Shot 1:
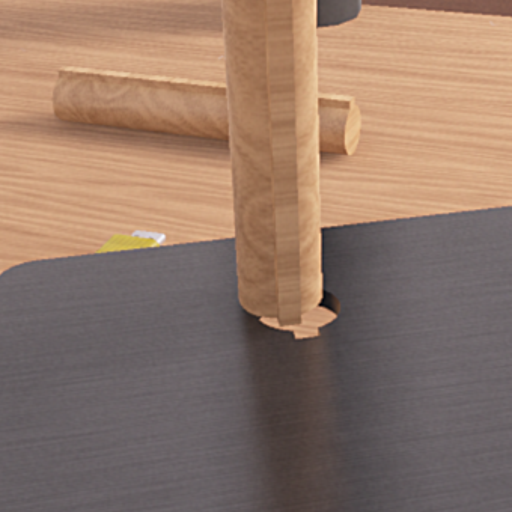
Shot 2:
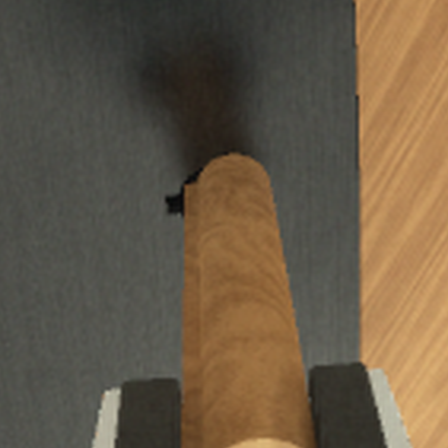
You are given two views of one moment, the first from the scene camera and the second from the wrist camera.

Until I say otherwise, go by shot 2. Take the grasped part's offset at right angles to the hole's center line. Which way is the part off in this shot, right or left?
It's off to the right.
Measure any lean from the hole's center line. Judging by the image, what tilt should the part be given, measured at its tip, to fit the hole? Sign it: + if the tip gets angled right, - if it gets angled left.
-2°
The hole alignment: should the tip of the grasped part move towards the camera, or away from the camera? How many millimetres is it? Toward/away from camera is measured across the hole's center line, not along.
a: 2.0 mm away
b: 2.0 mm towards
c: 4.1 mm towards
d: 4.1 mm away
a
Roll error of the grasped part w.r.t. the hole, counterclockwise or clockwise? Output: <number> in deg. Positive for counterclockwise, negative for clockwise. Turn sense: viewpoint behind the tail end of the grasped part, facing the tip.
1
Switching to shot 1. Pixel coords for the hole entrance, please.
(297, 307)
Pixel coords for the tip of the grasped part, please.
(280, 295)
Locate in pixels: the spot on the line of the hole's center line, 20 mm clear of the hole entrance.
(293, 200)
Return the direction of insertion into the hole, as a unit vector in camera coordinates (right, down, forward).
[0.01, 0.89, 0.45]
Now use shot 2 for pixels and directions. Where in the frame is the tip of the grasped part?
(233, 188)
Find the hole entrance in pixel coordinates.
(215, 200)
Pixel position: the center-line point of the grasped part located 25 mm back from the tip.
(239, 244)
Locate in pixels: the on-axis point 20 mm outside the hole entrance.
(222, 244)
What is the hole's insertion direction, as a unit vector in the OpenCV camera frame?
[0.01, -0.51, 0.86]
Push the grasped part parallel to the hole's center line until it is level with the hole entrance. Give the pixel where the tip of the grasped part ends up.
(233, 187)
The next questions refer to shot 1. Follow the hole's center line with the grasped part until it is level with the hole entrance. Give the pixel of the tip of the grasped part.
(280, 298)
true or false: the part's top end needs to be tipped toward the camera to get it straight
false
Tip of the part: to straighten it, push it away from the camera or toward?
Toward
